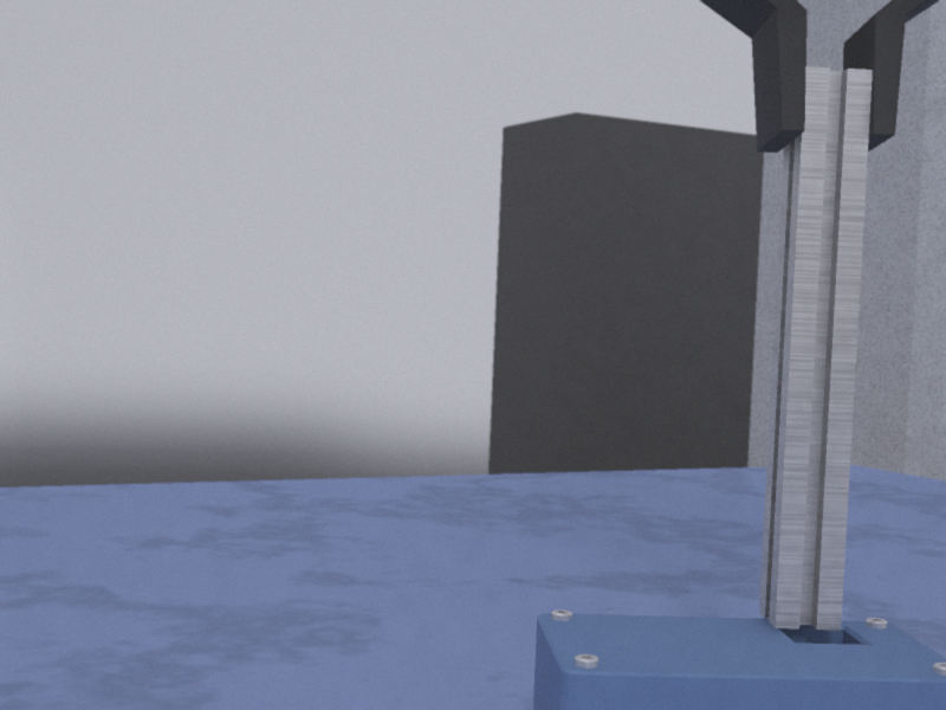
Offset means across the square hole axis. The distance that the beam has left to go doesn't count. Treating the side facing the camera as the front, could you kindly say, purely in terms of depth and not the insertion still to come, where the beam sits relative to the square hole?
Behind it
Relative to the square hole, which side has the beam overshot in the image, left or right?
Left
